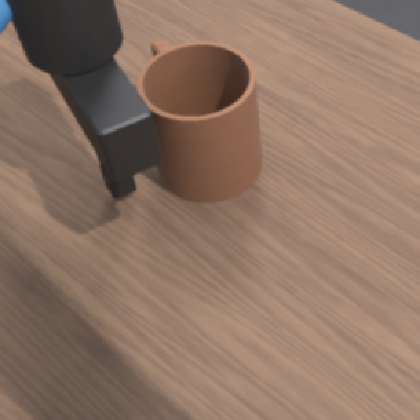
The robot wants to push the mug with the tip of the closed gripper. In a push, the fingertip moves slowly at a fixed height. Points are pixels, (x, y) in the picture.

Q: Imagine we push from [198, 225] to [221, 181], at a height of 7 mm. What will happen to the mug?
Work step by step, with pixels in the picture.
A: In the picture, it goes mostly up.
The center of mass is at [201, 124]. Projected to the push's height, it's at [205, 151].
The push's line passes right of the center of mass.
Pushing up, right of the center of mass, turns it counterclockwise.
Answer: It slides, and turns counterclockwise by about 20° (seen from above).
